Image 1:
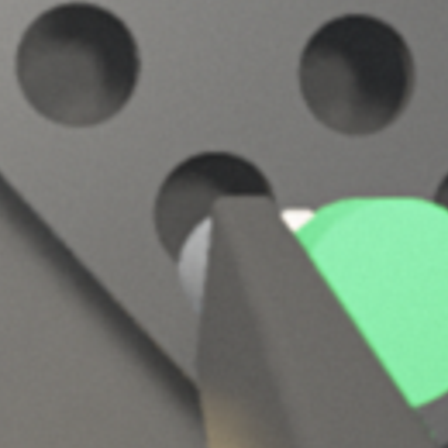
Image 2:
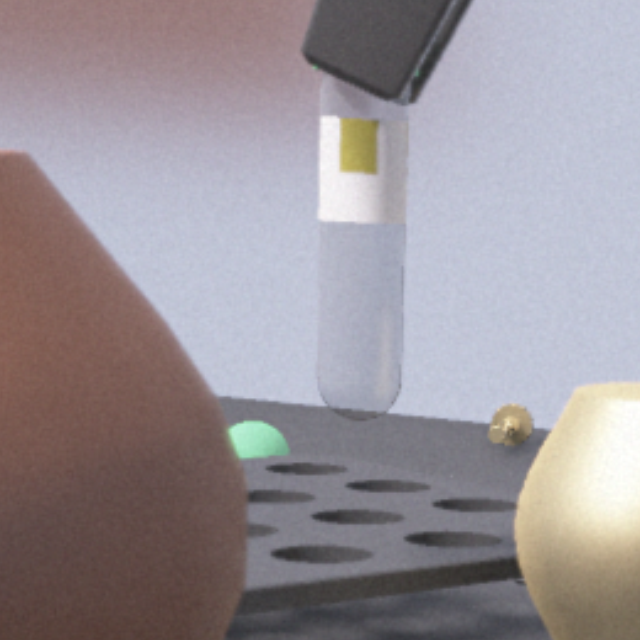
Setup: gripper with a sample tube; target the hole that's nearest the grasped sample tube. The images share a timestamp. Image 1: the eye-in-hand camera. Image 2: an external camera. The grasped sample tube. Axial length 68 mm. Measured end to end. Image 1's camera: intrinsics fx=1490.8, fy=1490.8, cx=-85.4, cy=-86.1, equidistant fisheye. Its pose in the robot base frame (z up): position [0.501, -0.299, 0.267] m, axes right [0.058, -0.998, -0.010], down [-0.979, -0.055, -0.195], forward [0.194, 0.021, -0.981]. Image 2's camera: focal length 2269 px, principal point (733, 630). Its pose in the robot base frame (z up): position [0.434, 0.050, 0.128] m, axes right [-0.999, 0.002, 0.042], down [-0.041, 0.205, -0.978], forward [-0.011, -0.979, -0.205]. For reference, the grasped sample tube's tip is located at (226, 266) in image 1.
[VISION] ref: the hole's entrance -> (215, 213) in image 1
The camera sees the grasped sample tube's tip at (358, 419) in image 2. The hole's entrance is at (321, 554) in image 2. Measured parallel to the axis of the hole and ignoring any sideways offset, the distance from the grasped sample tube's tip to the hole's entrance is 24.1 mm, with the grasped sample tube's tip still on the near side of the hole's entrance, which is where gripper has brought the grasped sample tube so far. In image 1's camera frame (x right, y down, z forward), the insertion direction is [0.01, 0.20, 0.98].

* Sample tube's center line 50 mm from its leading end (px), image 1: (337, 291)
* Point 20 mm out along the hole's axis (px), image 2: (322, 439)
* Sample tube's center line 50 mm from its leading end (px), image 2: (365, 119)
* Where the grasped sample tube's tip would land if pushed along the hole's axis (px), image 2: (357, 558)
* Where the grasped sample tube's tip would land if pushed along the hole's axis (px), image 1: (192, 260)

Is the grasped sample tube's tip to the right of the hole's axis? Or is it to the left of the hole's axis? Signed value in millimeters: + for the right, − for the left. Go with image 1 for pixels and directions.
-3

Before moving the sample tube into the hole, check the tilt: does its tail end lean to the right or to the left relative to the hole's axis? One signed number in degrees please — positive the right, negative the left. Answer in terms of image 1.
1

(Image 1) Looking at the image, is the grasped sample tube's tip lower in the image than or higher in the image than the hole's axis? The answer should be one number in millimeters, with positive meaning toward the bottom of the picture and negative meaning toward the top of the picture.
6

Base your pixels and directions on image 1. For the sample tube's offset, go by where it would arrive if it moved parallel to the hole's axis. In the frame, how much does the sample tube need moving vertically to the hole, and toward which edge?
6 mm, toward the top edge
